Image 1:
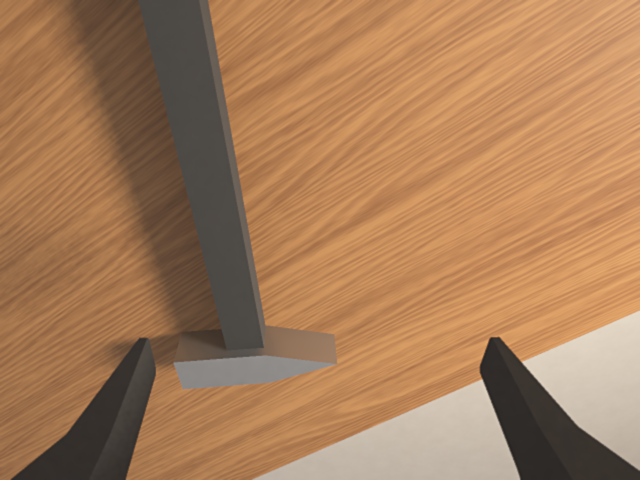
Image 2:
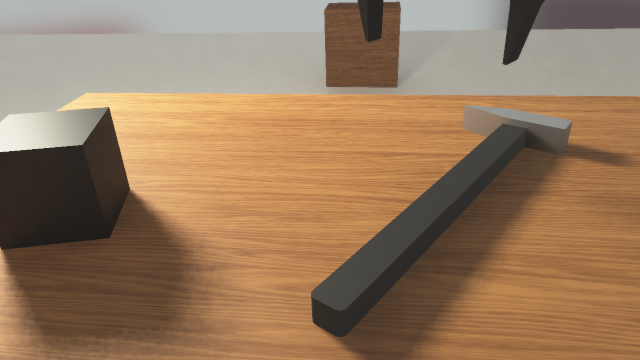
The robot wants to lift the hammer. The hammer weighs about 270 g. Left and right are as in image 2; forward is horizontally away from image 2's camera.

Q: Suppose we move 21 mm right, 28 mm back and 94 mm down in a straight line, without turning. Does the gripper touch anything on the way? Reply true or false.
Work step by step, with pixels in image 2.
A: Path of the gripper's tip: (435, 50) to (461, 191)
Height above the table: 85 mm to -9 mm
After 91 mm, a finger hits the table at (404, 156).
Answer: true
